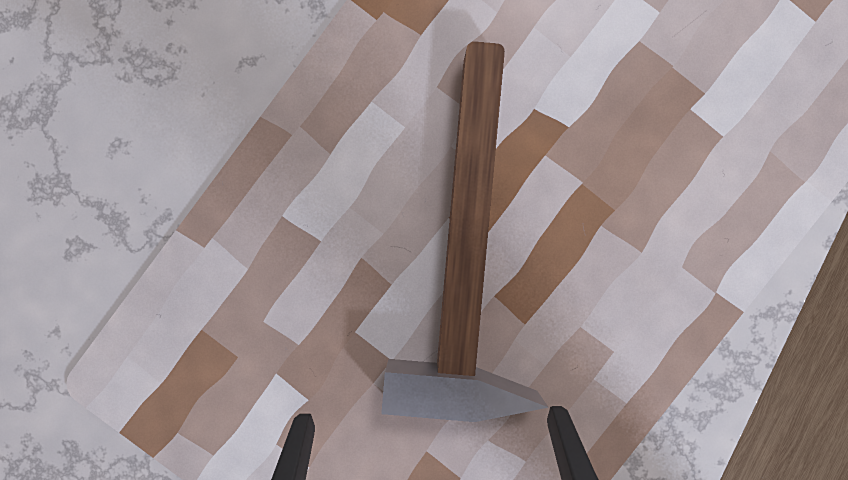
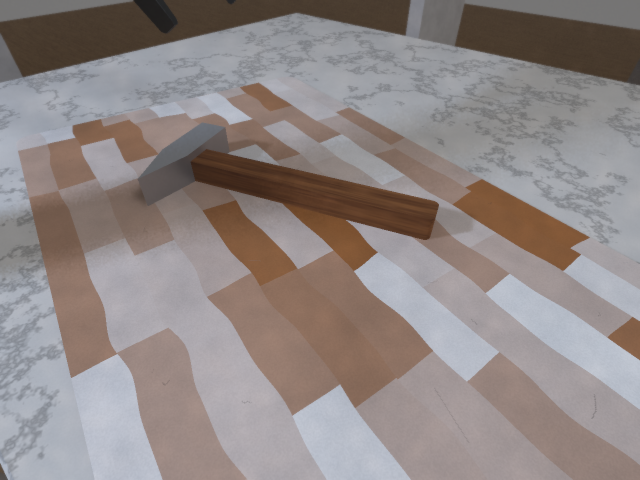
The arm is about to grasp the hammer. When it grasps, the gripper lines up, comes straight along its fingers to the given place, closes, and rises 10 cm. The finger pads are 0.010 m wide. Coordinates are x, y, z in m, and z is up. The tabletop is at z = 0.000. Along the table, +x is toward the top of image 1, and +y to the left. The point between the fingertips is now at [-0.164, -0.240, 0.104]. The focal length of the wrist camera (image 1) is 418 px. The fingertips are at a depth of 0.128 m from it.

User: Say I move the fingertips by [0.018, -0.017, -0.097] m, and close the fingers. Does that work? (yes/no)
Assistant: yes

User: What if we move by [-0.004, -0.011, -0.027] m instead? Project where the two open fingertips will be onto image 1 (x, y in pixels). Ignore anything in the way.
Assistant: [362, 397] and [556, 391]

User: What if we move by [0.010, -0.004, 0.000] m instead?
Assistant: [325, 389] and [562, 382]
